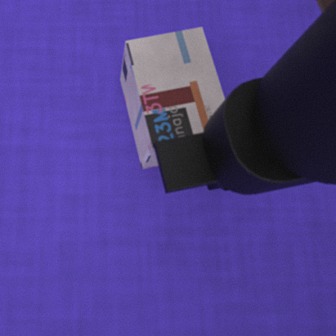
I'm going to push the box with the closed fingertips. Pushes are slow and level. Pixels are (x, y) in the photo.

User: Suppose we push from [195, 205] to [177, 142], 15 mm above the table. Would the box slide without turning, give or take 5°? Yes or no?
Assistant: Yes
